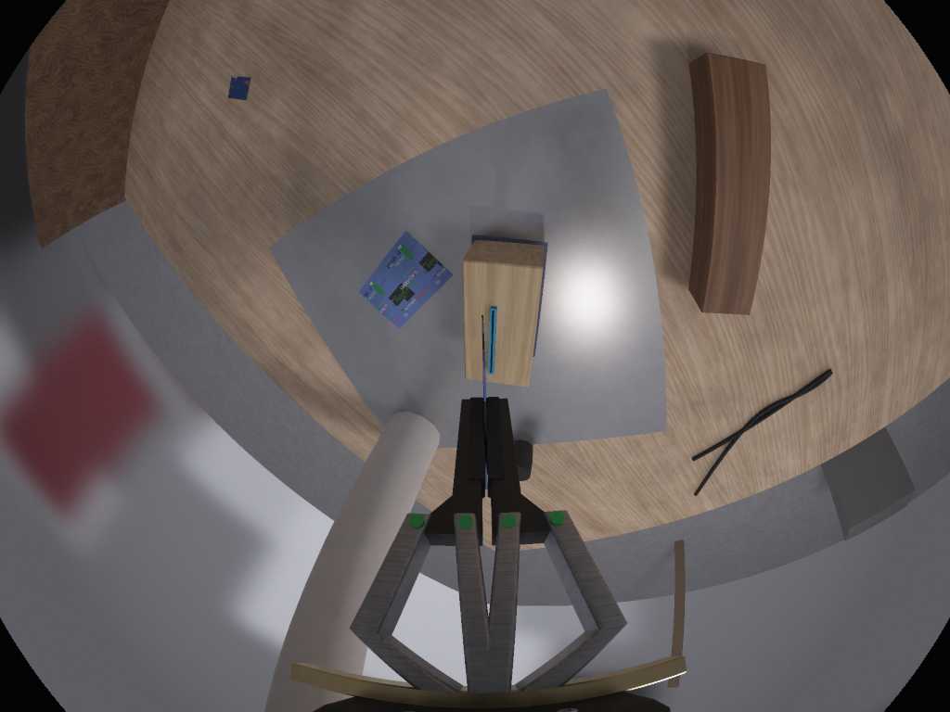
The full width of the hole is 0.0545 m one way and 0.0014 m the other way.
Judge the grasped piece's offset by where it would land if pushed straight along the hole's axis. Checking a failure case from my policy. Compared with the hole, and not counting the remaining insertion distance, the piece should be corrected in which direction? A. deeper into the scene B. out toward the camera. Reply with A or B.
A
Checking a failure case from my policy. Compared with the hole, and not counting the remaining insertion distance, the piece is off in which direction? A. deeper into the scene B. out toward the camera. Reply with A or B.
B
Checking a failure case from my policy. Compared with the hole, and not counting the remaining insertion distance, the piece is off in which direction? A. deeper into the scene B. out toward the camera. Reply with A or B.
B
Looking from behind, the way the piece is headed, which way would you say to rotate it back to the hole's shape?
Clockwise.
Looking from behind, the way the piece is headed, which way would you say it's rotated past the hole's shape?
Counterclockwise.
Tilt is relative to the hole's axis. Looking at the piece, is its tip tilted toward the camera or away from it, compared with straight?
away
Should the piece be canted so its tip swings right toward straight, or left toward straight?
Right
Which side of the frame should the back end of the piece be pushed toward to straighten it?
Left
